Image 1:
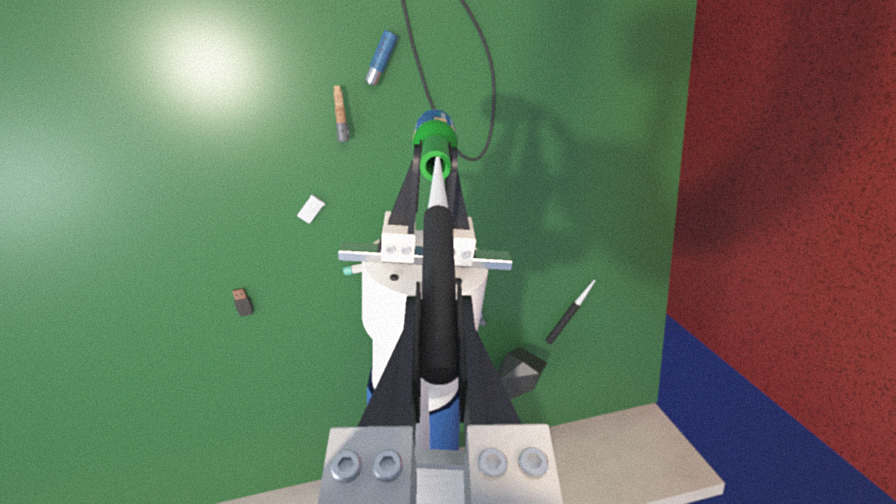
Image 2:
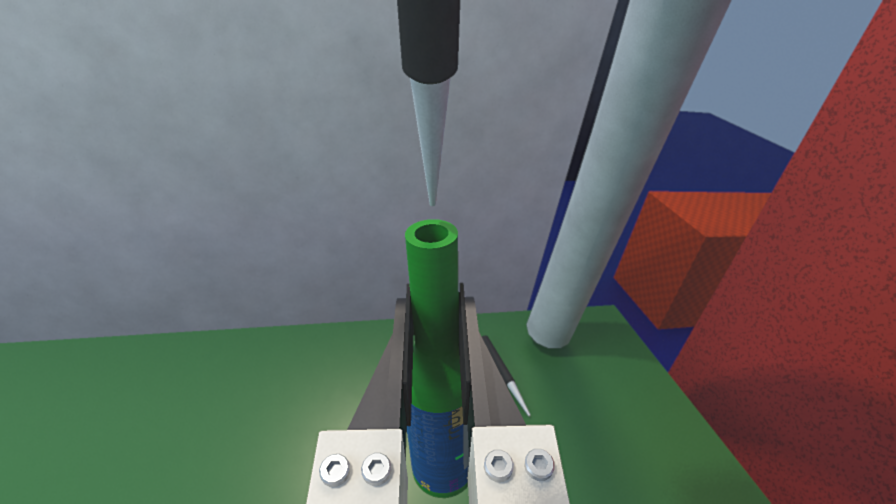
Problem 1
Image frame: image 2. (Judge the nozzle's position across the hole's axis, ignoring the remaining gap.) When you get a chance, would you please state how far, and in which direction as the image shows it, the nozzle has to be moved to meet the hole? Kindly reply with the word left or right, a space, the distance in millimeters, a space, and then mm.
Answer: left 1 mm
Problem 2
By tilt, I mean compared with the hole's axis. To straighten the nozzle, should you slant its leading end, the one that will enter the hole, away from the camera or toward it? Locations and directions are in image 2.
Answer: toward
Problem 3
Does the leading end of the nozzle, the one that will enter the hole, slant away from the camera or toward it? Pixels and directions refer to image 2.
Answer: away
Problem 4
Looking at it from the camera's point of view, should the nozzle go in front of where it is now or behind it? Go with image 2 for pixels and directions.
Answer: front
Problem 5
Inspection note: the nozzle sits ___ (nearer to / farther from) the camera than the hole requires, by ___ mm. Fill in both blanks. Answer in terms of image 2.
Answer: Farther from, 5 mm
